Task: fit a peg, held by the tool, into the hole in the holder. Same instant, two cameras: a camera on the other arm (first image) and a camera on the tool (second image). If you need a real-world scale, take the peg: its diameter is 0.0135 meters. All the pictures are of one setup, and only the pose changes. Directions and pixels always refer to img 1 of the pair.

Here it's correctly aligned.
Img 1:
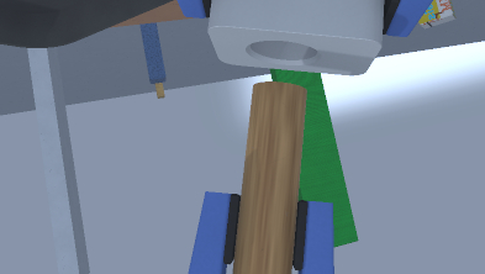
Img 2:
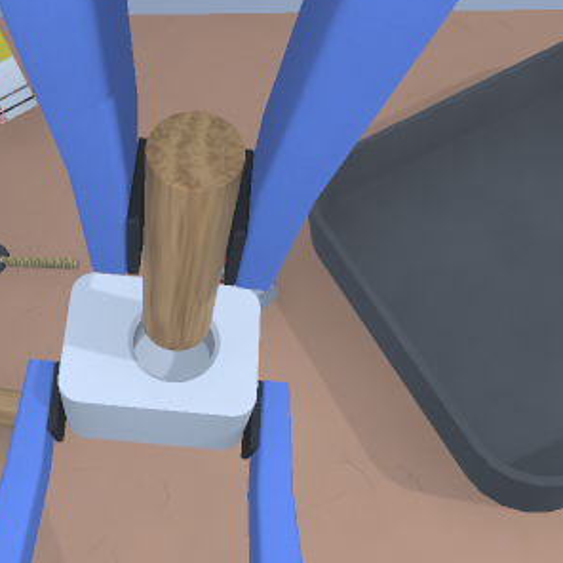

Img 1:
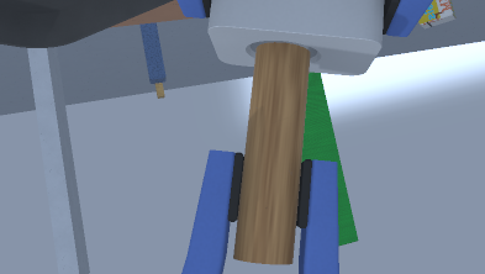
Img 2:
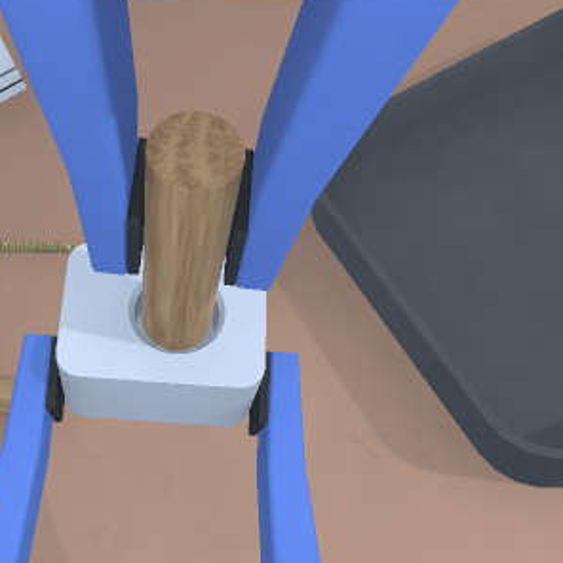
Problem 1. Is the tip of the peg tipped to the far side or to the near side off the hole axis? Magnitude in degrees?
0 degrees

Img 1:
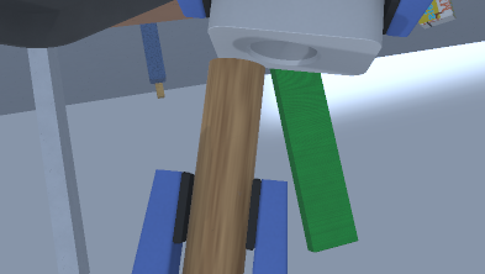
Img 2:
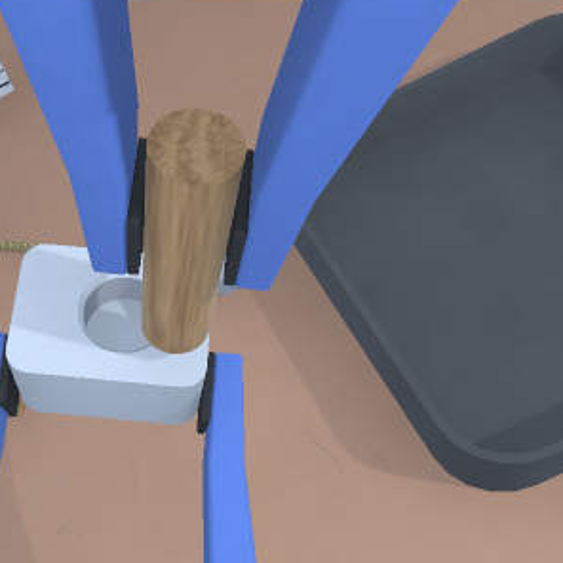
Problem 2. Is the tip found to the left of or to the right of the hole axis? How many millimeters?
11 mm left
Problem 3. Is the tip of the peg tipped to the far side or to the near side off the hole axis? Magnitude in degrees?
2 degrees to the near side

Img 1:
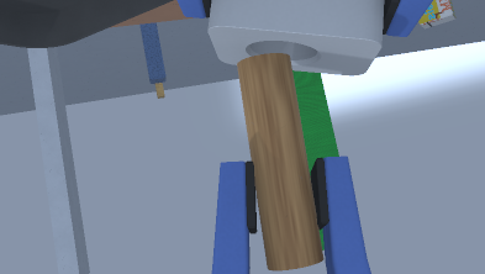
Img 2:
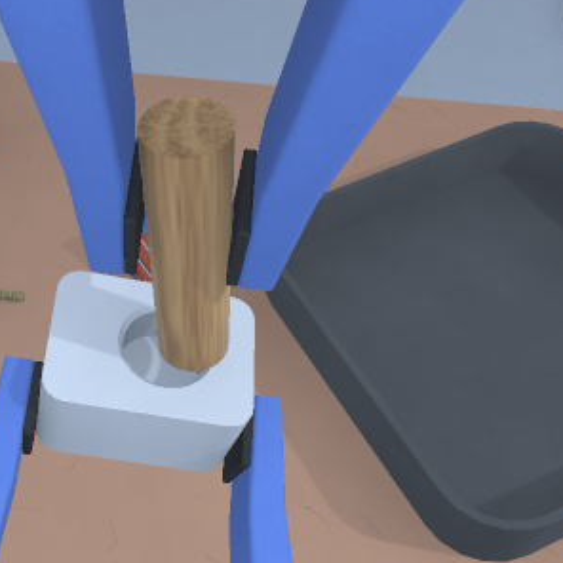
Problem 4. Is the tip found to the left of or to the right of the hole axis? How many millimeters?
5 mm left
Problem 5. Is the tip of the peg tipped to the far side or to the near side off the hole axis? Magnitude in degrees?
3 degrees to the near side

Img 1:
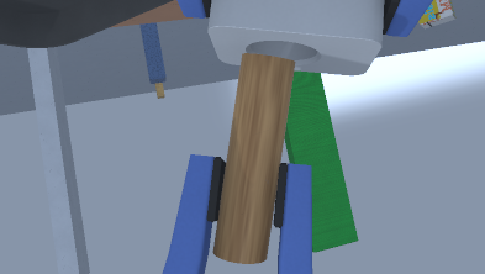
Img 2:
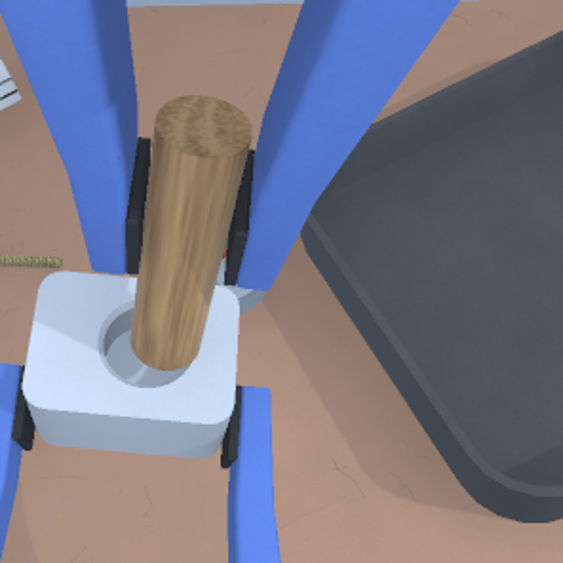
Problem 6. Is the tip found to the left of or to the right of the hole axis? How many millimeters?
4 mm left
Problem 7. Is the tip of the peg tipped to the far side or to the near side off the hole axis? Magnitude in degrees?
12 degrees to the near side
